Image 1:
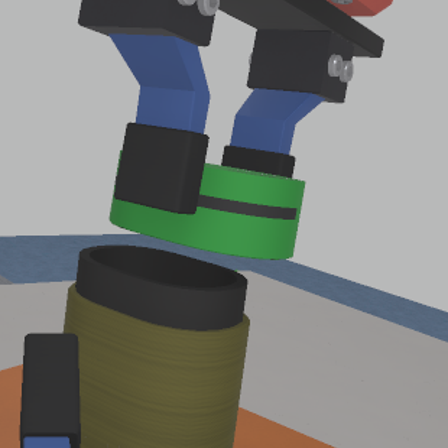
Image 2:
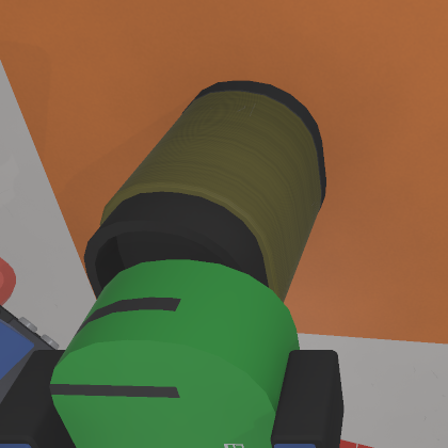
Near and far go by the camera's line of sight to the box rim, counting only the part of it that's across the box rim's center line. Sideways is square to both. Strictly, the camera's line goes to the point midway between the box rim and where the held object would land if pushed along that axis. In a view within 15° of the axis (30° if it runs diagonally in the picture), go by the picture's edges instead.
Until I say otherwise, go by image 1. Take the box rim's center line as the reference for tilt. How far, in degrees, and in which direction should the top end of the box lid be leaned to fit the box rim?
2° to the left
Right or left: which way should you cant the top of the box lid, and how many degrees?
Left, 2 degrees
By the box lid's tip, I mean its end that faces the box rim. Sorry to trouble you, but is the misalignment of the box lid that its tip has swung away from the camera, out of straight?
No
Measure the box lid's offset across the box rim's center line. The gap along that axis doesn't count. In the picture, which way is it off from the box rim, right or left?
right
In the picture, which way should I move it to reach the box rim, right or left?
left
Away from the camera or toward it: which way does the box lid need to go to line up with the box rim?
toward
